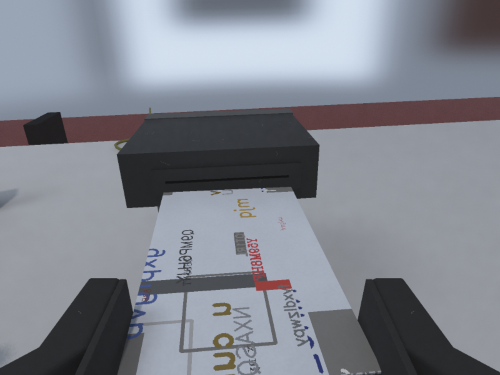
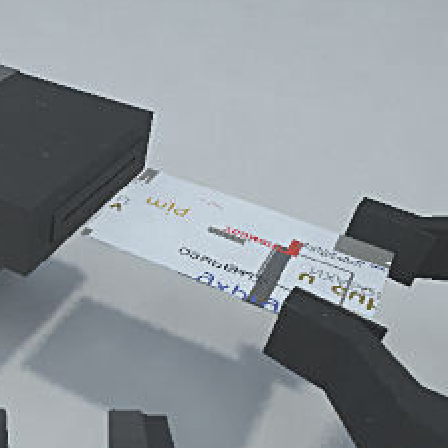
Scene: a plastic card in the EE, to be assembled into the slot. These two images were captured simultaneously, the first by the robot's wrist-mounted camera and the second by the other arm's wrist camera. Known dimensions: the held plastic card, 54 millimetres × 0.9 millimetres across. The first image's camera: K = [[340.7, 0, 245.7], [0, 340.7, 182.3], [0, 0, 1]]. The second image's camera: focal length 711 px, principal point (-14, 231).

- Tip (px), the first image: (228, 190)
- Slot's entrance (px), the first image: (227, 179)
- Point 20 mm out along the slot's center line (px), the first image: (228, 200)
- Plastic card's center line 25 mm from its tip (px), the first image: (232, 221)
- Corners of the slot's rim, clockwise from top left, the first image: (167, 181), (286, 175), (286, 177), (167, 183)
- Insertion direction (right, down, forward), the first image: [-0.07, -0.40, 0.91]
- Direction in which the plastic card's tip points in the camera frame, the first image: [-0.10, -0.43, 0.90]
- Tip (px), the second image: (116, 198)
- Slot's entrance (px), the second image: (101, 187)
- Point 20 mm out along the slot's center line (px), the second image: (154, 205)
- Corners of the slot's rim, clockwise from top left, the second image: (64, 218), (135, 156), (134, 159), (63, 221)
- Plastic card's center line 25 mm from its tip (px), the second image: (184, 223)
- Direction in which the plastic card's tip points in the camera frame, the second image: [-0.83, -0.36, 0.43]
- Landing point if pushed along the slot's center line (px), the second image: (101, 192)
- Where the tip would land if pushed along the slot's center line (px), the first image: (228, 184)

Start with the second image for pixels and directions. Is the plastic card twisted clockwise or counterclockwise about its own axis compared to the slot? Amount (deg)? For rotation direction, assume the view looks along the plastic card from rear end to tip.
Clockwise, 1 degree

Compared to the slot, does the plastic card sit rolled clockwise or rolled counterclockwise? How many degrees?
Clockwise, 1 degree

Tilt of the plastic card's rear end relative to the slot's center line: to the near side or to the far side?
Far side

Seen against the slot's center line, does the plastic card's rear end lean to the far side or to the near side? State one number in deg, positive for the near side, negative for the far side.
-2

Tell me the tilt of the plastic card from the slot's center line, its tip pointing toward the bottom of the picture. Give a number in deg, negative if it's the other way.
-1

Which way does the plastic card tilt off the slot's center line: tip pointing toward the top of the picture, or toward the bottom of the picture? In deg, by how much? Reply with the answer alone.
Up, 1 degree

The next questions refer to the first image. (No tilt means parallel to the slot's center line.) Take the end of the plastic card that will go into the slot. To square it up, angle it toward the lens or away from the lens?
Away from the lens
